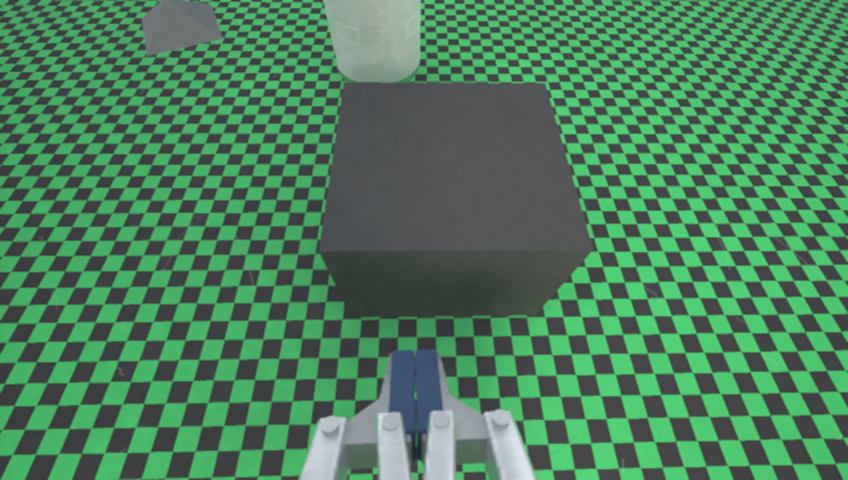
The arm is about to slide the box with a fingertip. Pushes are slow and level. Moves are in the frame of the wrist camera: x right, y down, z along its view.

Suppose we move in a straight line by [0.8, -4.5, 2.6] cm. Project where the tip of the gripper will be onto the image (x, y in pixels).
[436, 229]

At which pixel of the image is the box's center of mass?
[444, 204]

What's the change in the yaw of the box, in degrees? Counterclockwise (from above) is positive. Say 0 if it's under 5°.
0
